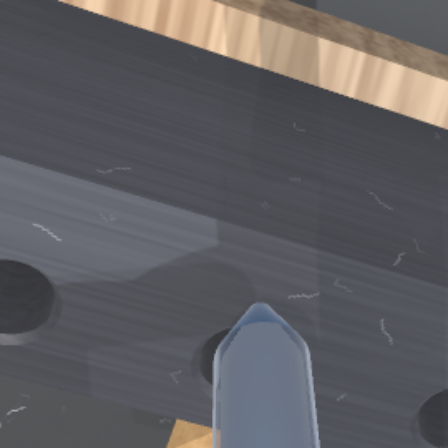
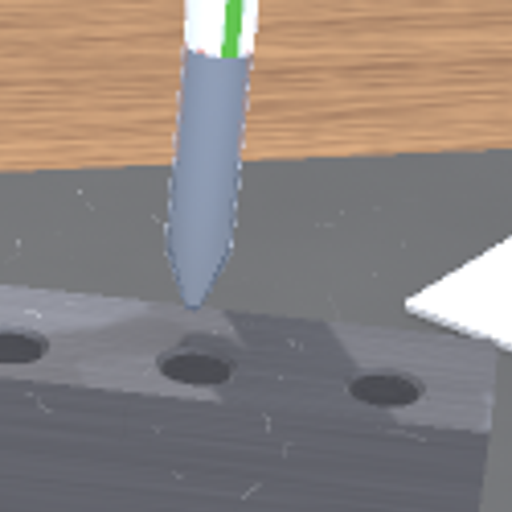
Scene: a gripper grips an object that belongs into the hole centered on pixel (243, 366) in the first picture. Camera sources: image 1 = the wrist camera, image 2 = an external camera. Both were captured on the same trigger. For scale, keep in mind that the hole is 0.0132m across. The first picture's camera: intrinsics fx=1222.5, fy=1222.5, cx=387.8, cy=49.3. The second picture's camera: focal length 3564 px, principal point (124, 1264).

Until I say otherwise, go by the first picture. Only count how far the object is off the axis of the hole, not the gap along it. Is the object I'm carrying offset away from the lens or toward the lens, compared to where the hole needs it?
It's offset toward the lens.
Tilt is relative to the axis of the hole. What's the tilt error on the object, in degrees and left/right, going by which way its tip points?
3° left
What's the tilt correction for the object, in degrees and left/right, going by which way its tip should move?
3° right
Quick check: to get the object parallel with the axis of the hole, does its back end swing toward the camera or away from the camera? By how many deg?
5° away
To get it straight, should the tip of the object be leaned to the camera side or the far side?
Lean it 5° to the camera side.
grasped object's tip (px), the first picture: (259, 312)
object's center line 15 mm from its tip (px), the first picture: (263, 380)
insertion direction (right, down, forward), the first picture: [-0.07, -0.46, 0.88]
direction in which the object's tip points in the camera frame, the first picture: [-0.12, -0.38, 0.92]
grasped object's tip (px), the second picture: (192, 307)
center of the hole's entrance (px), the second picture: (196, 365)
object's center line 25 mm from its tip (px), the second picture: (205, 174)
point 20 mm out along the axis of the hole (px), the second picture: (204, 263)
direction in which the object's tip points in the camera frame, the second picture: [-0.08, 0.81, 0.58]
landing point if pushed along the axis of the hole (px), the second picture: (190, 329)
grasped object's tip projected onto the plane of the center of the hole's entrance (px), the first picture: (260, 291)
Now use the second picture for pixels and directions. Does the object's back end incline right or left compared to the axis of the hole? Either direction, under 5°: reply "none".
none
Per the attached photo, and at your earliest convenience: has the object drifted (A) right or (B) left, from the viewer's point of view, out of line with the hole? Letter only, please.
B
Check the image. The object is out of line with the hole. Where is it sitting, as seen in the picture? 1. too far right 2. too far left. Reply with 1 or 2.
2
